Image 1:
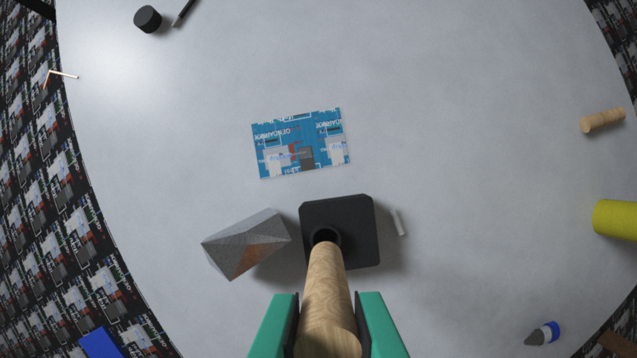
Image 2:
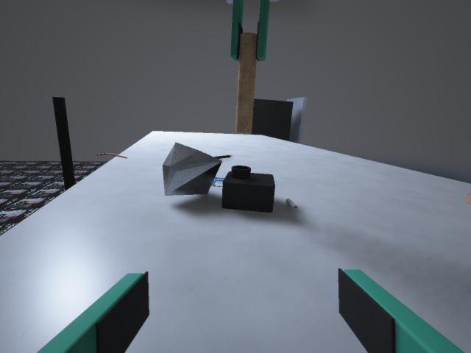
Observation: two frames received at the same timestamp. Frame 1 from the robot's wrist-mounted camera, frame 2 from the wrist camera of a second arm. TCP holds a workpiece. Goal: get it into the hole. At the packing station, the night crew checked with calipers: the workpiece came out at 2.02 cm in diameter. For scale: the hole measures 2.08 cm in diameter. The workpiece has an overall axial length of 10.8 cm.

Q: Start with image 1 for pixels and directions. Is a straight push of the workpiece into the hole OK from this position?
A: Yes. It's lined up and straight, so slide it straight in.
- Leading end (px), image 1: (326, 256)
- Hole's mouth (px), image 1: (325, 241)
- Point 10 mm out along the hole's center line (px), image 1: (325, 244)
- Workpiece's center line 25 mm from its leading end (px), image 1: (326, 268)
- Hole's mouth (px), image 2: (241, 167)
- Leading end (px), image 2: (243, 132)
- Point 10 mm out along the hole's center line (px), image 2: (241, 159)
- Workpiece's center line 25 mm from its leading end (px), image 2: (244, 111)
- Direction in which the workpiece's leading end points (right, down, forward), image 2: [-0.05, 0.97, 0.25]
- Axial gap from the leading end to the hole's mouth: 4.48 cm
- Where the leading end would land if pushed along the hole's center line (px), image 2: (241, 167)
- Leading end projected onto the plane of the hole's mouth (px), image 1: (325, 241)
